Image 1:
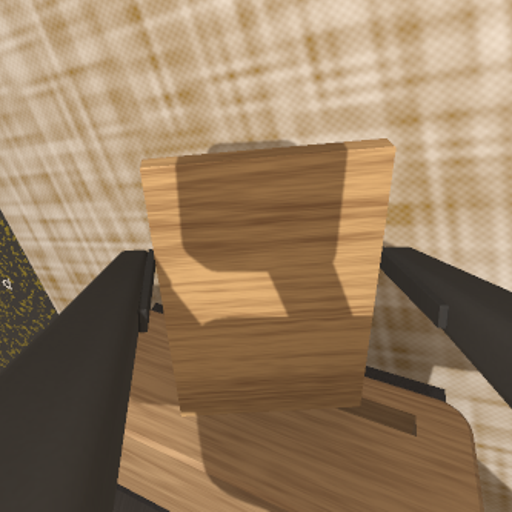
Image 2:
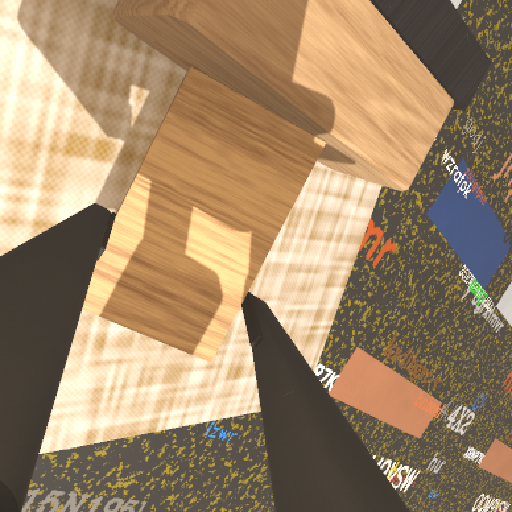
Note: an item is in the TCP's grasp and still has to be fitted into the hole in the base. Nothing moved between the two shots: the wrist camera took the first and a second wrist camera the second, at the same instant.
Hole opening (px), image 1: [315, 391]
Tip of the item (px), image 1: [268, 404]
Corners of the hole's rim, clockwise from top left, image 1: [233, 354], [415, 415], [416, 436], [227, 370]
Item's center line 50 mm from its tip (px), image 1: [266, 280]
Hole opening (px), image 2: [218, 84]
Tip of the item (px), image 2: [259, 105]
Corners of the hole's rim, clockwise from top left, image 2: [151, 40], [161, 41], [274, 121], [263, 119]
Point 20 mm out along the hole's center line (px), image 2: [191, 139]
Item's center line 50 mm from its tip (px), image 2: [190, 240]
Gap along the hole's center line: 0.3 mm
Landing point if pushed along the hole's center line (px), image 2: [259, 105]
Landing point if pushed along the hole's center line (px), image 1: [268, 405]
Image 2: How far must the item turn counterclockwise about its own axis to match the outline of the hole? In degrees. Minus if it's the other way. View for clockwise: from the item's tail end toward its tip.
-24
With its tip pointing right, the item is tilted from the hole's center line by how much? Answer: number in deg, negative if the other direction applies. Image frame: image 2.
0
